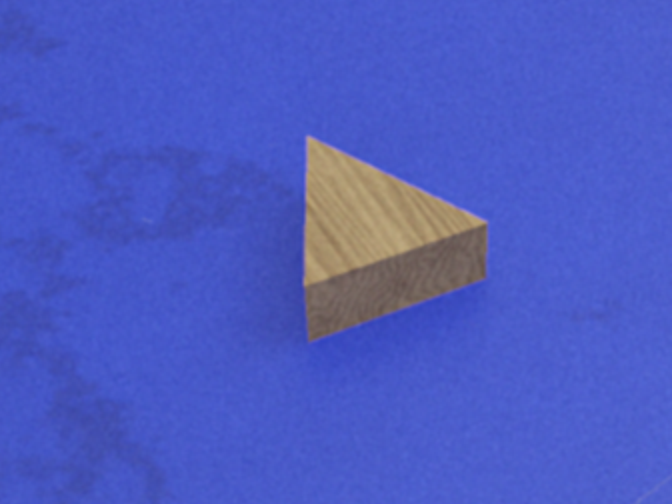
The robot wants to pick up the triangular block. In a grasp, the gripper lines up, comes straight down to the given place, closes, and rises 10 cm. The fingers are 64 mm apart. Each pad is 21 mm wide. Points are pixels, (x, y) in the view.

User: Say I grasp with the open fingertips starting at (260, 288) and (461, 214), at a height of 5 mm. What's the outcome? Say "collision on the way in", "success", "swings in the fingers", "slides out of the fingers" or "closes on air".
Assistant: success
